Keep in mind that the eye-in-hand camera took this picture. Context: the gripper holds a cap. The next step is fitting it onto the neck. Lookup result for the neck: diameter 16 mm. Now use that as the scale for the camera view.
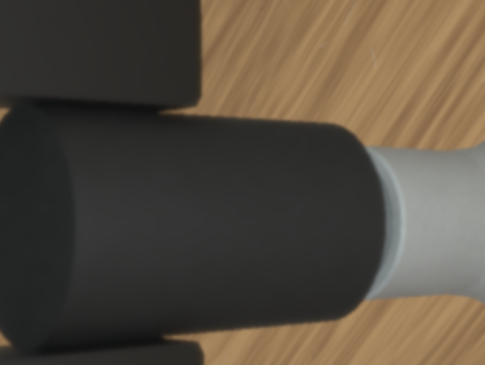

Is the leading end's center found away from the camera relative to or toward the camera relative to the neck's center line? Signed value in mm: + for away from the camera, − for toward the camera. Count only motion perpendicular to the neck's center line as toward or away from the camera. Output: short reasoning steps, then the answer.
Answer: Leading end at [326, 222], neck at [351, 222]
Gap along the axis ≈ 5.8 mm
Pushed straight on, it lands at [374, 221]
Its miss has a component of 22.6 px toward the camera
Scale that way ≈ 6.31 px/mm
Offset = 22.6 / 6.31 = 3.6 mm
So: -3.6
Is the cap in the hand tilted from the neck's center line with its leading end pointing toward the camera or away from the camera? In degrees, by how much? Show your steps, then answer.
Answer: If it were straight, the cap would be seen about 53° from end-on
It's seen about 55° from end-on
Its tail end leans 55 - 53 = 2° away from the camera, so its leading end points toward the camera
So: 2° toward
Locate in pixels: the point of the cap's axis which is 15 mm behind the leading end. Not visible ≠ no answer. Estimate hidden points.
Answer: [179, 224]
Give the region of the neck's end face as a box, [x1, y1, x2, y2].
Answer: [304, 145, 402, 300]
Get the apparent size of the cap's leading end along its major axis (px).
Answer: 198
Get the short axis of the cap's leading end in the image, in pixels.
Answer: 116
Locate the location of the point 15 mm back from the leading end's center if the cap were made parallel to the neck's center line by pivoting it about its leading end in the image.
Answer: [183, 222]
